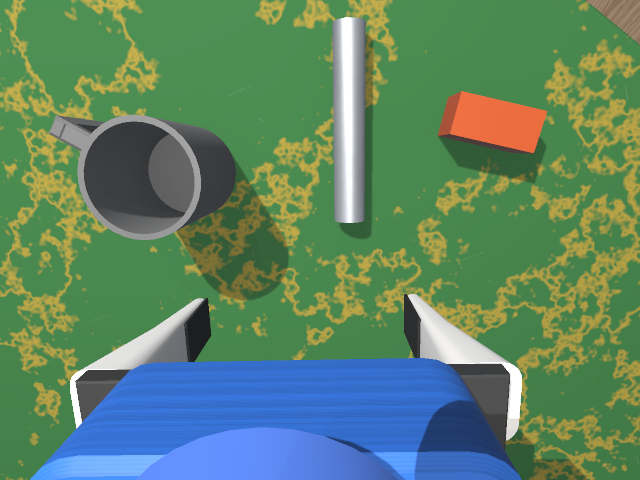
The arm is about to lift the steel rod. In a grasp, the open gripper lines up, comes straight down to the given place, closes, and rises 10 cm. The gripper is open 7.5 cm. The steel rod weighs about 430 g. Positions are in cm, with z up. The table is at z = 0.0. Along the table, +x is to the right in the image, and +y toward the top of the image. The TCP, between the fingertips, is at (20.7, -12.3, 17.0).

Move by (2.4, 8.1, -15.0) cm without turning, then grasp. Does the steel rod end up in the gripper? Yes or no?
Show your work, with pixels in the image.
Open fingertips: (297, 125) and (405, 121)
Their height above the table: 2.0 cm
Way in: clear.
The fingers overlap it by 0.3 cm from their tips.
They meet a corner or a slope.
That's too steep for friction to hold.
Answer: No

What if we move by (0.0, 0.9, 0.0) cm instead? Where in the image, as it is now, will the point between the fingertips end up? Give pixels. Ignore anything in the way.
(306, 291)

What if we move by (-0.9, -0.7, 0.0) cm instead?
(283, 330)

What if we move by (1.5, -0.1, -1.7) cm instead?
(343, 301)

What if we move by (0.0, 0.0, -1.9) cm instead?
(308, 298)

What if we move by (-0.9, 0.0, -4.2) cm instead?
(292, 281)

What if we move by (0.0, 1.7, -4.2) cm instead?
(310, 247)

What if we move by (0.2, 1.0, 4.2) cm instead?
(304, 337)

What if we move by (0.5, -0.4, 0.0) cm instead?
(319, 324)
